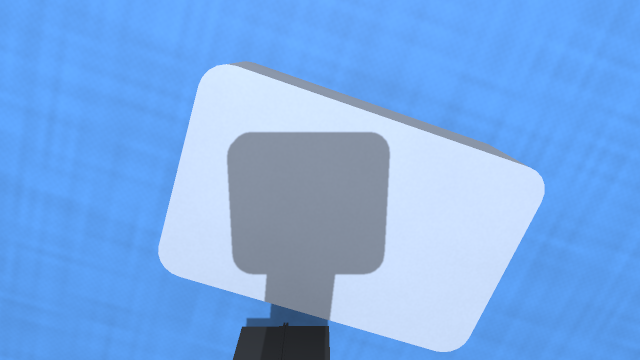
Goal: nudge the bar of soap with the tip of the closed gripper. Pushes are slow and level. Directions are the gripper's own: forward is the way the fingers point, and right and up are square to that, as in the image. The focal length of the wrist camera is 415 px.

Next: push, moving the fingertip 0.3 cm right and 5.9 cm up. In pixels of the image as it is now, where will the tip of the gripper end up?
[292, 152]

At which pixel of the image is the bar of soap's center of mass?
[344, 205]

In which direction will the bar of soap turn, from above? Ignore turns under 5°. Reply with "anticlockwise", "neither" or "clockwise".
clockwise
